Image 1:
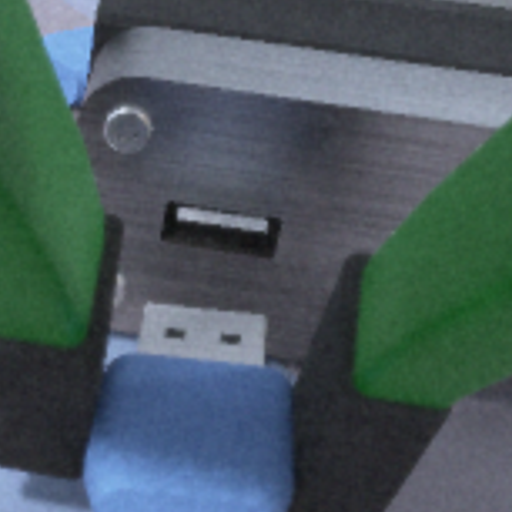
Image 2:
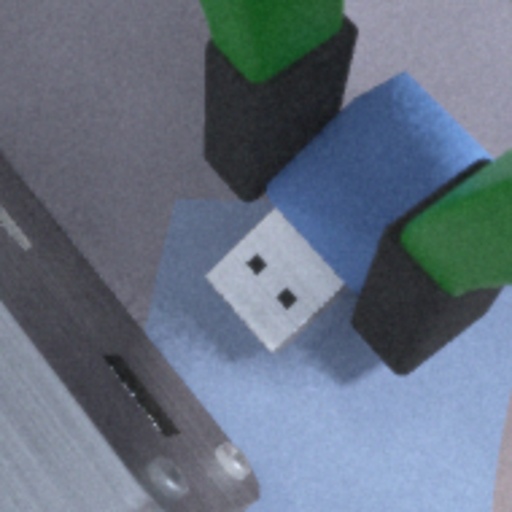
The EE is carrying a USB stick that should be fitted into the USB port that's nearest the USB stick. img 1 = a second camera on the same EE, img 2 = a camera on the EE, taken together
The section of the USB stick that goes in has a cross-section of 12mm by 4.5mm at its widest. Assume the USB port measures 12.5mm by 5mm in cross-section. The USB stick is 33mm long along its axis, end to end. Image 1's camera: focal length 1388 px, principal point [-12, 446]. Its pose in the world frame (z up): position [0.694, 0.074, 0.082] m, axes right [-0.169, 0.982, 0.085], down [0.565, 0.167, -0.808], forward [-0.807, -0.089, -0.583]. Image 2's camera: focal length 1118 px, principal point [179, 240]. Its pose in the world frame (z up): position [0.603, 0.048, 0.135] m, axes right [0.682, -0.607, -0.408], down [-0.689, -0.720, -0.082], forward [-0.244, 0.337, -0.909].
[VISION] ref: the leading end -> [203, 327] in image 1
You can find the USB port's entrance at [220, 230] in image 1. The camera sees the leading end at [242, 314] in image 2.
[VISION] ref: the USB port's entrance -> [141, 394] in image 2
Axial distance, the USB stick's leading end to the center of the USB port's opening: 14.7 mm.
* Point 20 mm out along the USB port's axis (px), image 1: [213, 321]
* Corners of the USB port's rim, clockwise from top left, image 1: [166, 200], [283, 218], [273, 259], [159, 241]
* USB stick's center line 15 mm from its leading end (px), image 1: [194, 407]
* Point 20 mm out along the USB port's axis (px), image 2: [260, 278]
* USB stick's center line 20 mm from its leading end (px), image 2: [367, 195]
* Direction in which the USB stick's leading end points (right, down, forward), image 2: [-0.69, 0.68, 0.25]
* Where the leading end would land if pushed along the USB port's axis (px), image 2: [157, 396]
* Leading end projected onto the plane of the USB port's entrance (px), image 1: [209, 260]

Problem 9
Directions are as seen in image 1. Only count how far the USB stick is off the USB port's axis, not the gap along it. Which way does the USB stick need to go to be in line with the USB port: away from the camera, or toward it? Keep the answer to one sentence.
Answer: It needs to go toward the camera.

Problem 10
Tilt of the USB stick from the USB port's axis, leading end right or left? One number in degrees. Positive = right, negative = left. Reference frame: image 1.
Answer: 0

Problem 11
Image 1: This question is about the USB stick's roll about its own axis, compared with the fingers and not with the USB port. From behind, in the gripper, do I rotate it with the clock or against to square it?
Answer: with

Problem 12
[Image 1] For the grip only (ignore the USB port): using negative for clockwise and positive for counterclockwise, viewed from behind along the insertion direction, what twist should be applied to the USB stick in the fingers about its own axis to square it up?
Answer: -4°
